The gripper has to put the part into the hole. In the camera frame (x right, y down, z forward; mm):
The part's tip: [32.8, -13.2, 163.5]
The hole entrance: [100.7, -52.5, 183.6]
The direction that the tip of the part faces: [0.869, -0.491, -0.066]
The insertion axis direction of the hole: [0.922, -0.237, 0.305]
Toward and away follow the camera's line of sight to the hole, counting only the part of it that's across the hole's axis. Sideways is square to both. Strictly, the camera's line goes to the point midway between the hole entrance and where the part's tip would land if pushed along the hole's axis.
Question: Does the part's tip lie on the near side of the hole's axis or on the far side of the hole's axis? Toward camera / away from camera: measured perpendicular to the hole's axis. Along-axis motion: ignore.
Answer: far side

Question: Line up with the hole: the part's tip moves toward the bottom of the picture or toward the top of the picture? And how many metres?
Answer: up, 0.0215 m

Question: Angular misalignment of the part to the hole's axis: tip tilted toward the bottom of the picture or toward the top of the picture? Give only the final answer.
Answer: up

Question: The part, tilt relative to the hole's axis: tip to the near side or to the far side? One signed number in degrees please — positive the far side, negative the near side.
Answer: -20.1
